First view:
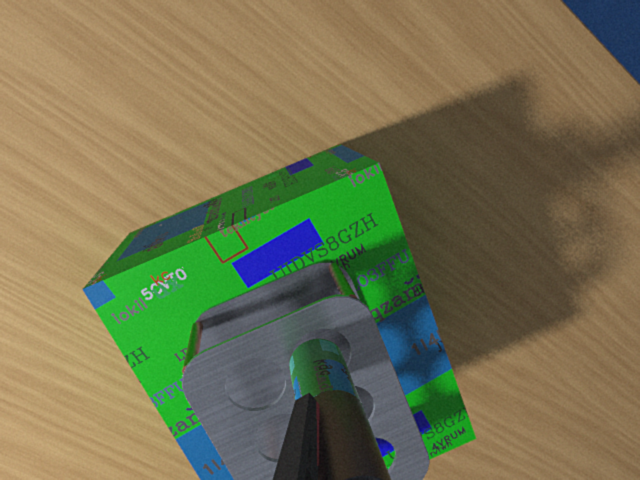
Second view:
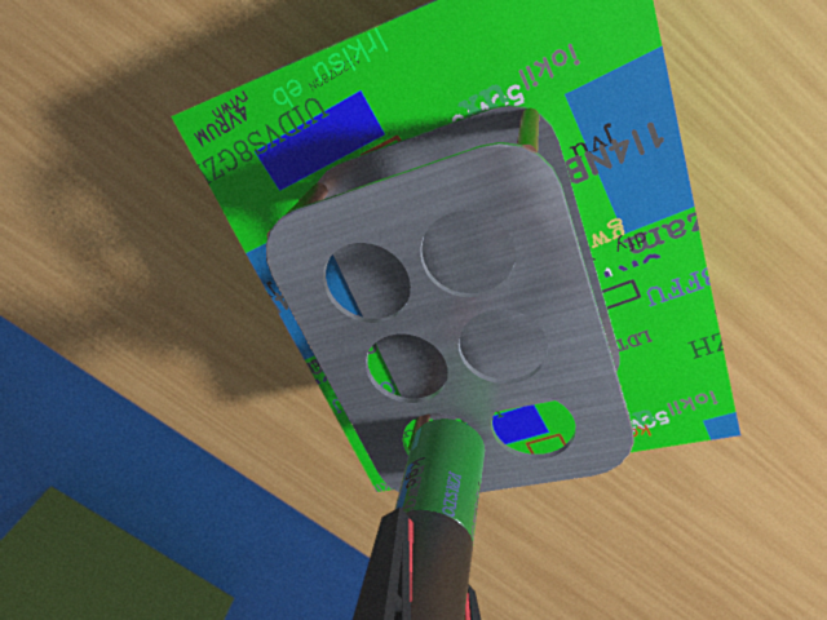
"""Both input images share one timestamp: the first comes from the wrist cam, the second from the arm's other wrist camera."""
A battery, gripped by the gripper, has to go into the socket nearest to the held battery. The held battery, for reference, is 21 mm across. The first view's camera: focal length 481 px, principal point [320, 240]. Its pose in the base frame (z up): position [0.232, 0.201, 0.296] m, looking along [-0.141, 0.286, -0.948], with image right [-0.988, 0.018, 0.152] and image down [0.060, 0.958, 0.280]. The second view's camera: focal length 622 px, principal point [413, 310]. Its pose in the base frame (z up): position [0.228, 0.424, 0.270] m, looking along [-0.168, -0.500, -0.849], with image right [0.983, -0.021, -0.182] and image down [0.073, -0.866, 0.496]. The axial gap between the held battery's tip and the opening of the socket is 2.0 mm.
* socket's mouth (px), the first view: [322, 355]
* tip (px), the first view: [316, 362]
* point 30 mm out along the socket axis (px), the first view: [336, 402]
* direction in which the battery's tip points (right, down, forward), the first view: [-0.15, -0.28, 0.95]
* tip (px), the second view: [448, 446]
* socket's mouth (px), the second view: [441, 444]
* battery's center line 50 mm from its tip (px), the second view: [418, 599]
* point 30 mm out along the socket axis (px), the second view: [424, 524]
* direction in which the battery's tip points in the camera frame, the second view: [0.18, -0.50, 0.85]
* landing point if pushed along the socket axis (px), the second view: [449, 441]
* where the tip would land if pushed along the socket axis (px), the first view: [315, 360]
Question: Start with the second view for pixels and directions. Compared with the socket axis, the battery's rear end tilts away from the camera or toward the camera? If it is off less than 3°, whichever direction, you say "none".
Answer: none
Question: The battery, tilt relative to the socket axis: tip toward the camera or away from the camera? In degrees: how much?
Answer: 0°
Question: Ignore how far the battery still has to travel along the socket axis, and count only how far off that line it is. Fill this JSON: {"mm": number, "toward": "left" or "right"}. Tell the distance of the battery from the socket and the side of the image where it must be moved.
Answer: {"mm": 2.2, "toward": "left"}
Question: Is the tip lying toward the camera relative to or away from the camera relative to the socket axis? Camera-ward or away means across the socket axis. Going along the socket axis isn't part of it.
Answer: toward
